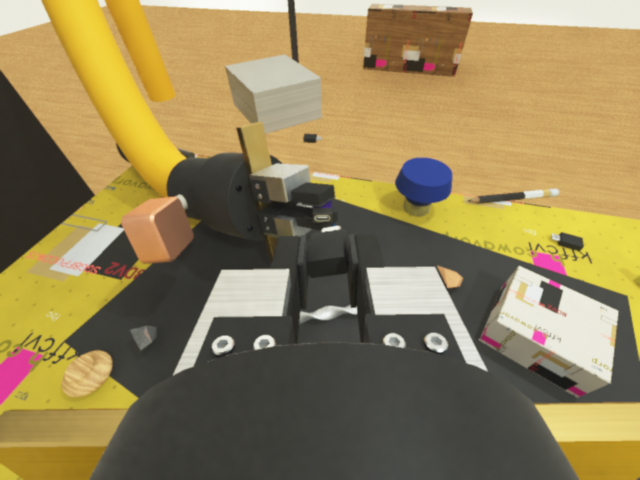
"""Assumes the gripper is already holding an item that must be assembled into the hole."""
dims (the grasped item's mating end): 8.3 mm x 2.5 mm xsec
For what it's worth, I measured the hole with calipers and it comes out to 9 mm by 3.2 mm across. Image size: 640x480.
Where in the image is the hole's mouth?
(322,218)
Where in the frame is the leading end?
(331,229)
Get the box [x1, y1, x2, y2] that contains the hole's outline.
[315, 216, 329, 220]
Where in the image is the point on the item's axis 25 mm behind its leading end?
(326,266)
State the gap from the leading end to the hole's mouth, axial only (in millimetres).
68.8 mm
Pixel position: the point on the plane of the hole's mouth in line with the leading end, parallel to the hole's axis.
(329,171)
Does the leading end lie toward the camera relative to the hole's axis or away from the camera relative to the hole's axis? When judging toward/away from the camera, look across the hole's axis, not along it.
Toward
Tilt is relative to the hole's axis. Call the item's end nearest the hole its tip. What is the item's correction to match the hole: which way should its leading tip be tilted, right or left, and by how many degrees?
Left, 5 degrees
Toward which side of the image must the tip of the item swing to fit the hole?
Left
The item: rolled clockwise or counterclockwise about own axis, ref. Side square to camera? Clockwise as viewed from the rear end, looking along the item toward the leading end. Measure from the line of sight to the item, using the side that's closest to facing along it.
Counterclockwise
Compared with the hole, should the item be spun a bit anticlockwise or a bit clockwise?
clockwise
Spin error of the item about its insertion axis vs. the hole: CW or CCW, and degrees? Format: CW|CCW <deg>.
CCW 13
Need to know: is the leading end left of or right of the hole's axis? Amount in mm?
Right, 4.5 mm
